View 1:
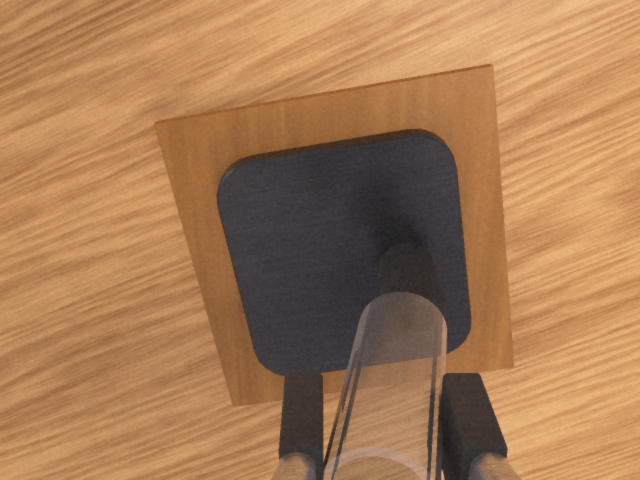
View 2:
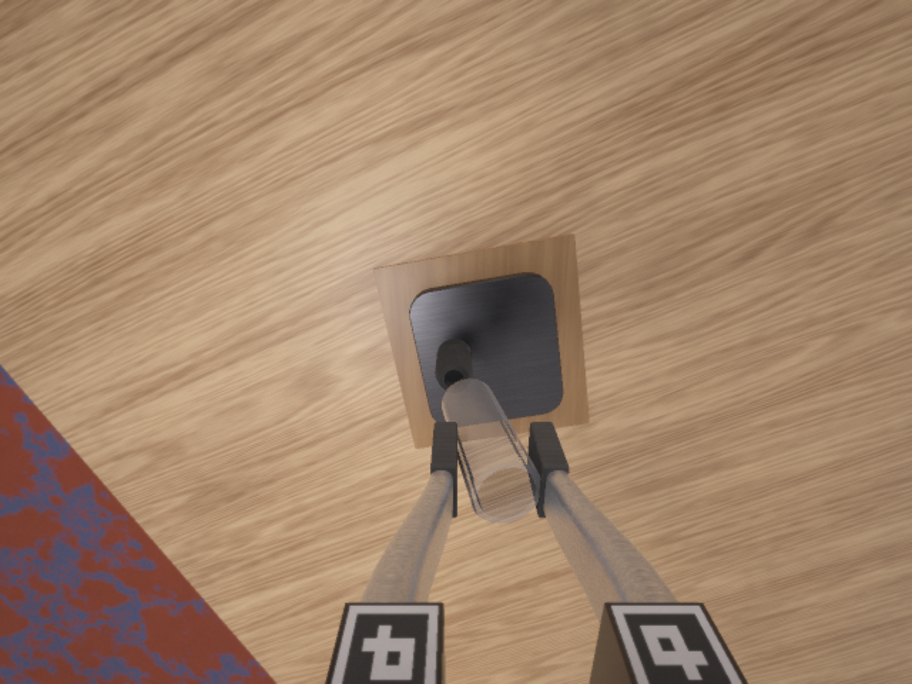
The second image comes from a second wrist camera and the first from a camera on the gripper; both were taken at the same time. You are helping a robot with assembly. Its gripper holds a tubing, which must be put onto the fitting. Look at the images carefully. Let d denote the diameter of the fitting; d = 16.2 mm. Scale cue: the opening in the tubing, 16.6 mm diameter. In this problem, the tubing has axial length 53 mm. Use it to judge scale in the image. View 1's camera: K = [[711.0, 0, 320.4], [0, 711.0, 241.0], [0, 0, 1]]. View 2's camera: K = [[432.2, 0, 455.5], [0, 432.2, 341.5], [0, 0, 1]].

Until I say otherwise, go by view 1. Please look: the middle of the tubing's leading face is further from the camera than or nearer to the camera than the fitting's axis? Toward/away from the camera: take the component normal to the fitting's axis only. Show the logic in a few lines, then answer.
View 1: leading end at (402, 329), fitting at (418, 318)
View 2: leading end at (467, 402), fitting at (454, 379)
Let g be the gap along the axis, d the offset away from view 1's camera, and s the offset to the right in view 1
s ≈ -4.2 mm
In view 1 it looks 1.8 mm out along the axis: 0.53 g + 0.84 d + 0.02 s = 1.8
In view 2 it looks 8.8 mm out along the axis: 0.42 g - 0.88 d + 0.22 s = 8.8
Solving: g = 12.0 mm, d = -5.3 mm
Answer: Nearer
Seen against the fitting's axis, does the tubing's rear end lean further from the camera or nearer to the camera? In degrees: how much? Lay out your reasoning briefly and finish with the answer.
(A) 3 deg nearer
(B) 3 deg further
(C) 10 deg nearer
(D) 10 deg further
Leading end at (402, 329)
30 mm back along its center line: (390, 410)
If it were straight, that would be at (418, 413)
The difference has a component of 6.3 px nearer to the camera
At about 4.13 px/mm, that's 6.3 / 4.13 = 1.5 mm
Its rear end leans asin(1.5 / 30) = 3° that way, so its leading end points further from the camera
Answer: A
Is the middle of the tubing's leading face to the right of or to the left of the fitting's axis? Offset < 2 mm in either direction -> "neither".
Left
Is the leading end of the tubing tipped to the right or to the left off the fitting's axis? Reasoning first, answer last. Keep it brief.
Leading end at (402, 329)
30 mm back along its center line: (390, 410)
If it were straight, that would be at (418, 413)
The difference has a component of 26.8 px to the left
At about 5.17 px/mm, that's 26.8 / 5.17 = 5.2 mm
Its rear end leans asin(5.2 / 30) = 10° that way, so its leading end points to the right
Answer: Right
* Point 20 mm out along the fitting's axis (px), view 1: (429, 365)
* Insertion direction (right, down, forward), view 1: [0.00, -0.43, 0.90]
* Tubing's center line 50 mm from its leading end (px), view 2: (504, 487)
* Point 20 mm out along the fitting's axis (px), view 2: (453, 402)
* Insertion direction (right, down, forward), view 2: [0.00, -0.34, 0.94]
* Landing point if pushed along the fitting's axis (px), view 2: (467, 388)
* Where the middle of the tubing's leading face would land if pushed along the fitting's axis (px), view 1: (397, 303)
